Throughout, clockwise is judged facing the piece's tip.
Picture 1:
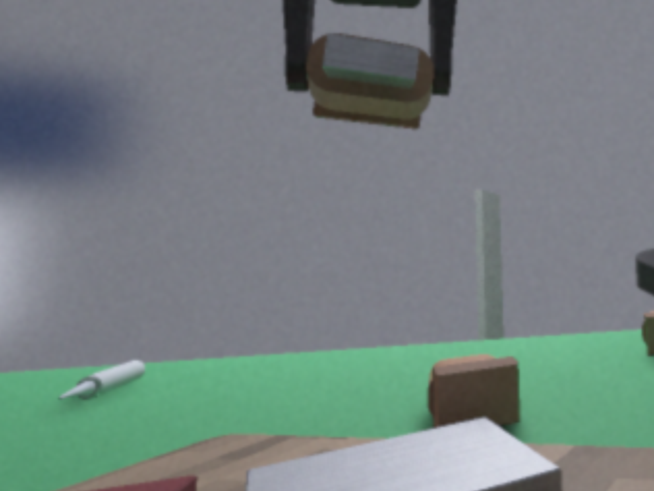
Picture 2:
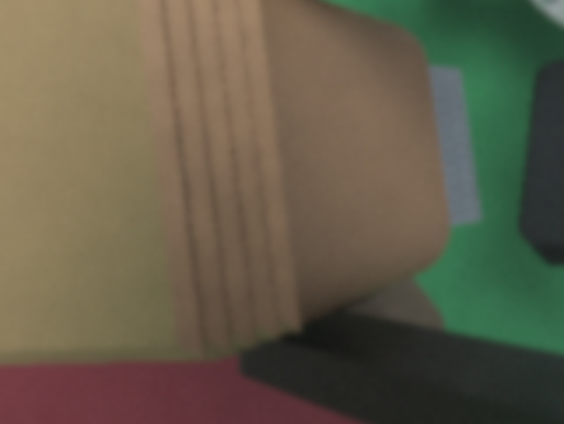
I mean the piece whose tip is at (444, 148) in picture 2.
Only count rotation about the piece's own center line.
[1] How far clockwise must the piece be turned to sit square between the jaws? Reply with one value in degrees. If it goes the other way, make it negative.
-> -7

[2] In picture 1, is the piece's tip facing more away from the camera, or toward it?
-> toward

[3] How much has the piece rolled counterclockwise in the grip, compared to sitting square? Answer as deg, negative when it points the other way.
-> -7

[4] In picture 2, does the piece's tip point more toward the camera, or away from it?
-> away
